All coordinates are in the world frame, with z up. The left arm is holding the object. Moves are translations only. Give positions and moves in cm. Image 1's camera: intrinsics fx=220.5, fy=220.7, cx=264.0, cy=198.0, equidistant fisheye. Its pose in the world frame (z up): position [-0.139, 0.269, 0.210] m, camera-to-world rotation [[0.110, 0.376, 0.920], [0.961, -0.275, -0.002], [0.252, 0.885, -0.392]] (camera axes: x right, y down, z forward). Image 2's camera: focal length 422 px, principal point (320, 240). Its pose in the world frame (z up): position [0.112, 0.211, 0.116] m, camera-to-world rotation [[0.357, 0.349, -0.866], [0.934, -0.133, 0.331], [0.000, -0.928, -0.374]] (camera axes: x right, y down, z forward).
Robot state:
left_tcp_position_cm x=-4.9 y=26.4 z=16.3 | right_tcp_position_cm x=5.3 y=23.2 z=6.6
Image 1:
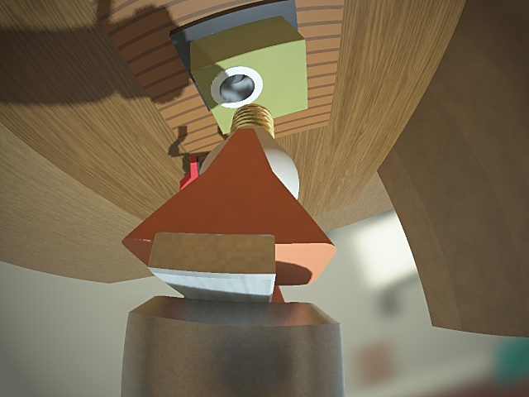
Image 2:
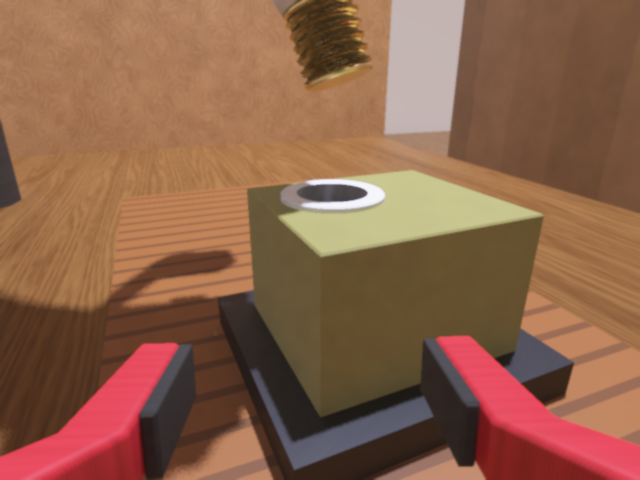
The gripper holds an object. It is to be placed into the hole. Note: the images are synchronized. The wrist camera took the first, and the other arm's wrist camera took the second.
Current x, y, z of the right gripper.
x=5.3 y=23.2 z=6.6
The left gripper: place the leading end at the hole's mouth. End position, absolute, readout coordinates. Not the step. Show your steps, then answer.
Now at x=-4.9 y=26.4 z=16.3
Move by x=0.3 y=-0.4 z=-4.0
x: -4.9 + 0.3 = -4.6
y: 26.4 - 0.4 = 26.0
z: 16.3 - 4.0 = 12.3
Answer: x=-4.6 y=26.0 z=12.3
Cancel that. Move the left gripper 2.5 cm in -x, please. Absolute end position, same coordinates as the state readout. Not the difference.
x=-7.4 y=26.4 z=16.3
